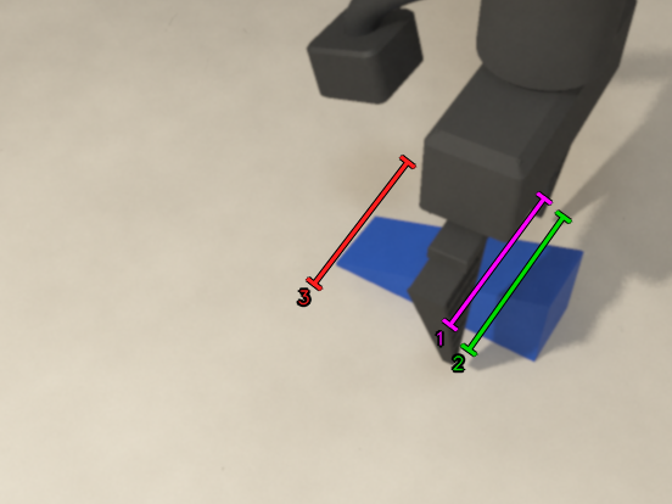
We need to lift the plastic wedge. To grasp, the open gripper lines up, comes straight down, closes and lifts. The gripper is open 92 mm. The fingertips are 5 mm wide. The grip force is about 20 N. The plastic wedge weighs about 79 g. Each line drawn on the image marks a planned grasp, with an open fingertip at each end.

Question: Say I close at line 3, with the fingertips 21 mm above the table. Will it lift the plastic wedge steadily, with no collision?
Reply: No.
